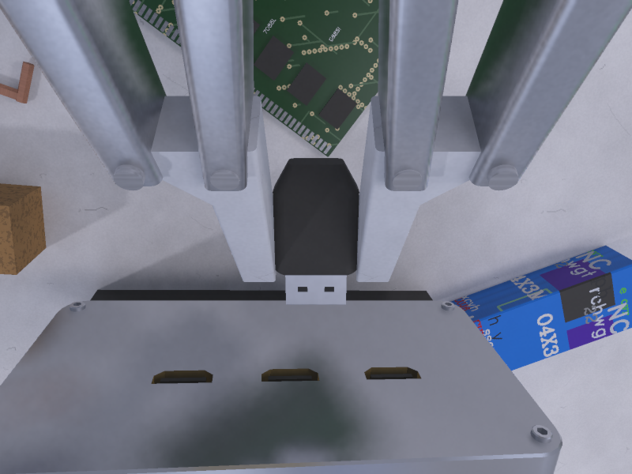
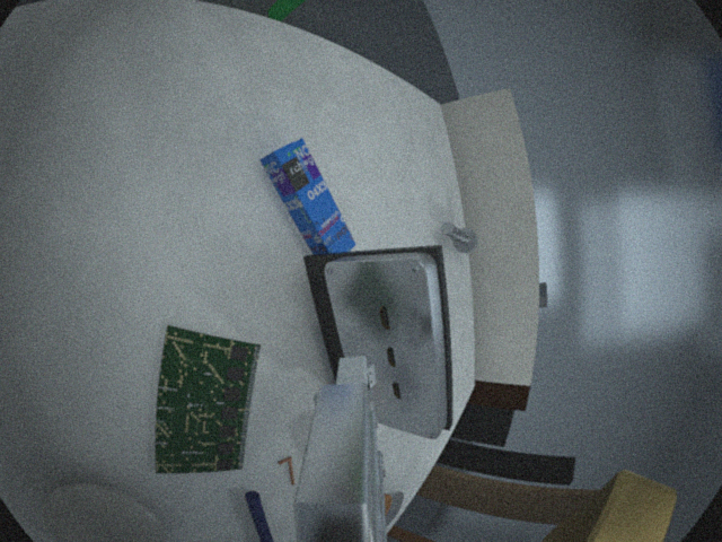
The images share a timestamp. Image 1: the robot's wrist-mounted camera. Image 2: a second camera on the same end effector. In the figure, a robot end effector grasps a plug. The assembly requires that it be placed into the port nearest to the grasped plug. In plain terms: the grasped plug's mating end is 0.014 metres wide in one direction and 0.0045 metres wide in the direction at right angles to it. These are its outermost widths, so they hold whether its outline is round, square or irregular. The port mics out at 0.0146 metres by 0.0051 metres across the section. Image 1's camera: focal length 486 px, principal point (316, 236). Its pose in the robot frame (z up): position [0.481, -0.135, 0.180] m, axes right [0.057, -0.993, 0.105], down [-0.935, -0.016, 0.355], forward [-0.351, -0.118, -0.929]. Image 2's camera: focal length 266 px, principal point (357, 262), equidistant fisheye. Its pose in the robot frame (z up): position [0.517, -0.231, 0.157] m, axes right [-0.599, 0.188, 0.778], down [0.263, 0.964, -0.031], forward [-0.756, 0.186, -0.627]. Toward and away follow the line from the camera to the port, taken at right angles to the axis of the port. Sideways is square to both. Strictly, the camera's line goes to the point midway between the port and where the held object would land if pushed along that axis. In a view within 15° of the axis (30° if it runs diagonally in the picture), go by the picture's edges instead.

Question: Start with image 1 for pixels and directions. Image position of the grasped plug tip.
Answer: (315, 300)
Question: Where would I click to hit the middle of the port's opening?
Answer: (290, 374)
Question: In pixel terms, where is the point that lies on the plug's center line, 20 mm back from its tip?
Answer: (315, 221)
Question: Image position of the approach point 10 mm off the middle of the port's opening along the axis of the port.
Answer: (291, 341)
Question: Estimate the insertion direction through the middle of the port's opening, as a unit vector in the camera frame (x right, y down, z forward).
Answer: [-0.06, 0.93, 0.35]
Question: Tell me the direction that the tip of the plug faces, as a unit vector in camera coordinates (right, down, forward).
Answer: [0.00, 0.93, 0.36]
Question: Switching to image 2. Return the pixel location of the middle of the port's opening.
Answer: (391, 357)
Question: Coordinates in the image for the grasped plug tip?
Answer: (371, 371)
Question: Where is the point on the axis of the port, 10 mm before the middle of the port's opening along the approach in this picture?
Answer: (382, 366)
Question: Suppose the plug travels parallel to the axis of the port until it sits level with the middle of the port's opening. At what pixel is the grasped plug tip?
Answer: (393, 350)
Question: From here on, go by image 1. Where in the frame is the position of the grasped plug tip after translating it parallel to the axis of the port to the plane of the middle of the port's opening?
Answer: (310, 380)
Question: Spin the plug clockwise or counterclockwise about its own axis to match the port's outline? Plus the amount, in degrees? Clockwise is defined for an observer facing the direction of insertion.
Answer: 6 degrees counterclockwise
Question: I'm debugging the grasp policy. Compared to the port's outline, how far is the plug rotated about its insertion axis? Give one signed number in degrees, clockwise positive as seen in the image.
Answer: 6°
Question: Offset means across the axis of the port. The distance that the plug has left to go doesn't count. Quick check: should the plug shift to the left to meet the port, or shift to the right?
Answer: It should shift to the left.
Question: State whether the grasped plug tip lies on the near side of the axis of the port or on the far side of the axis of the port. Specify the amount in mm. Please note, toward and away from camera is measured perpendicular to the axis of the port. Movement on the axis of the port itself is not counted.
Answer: 1.7 mm to the near side
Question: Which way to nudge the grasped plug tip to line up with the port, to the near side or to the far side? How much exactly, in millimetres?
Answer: 1.7 mm to the far side
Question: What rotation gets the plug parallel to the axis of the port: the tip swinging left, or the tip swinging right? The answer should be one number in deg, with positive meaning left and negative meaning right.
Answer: 3
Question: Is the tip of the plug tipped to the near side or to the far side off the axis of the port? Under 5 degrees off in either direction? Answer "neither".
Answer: neither
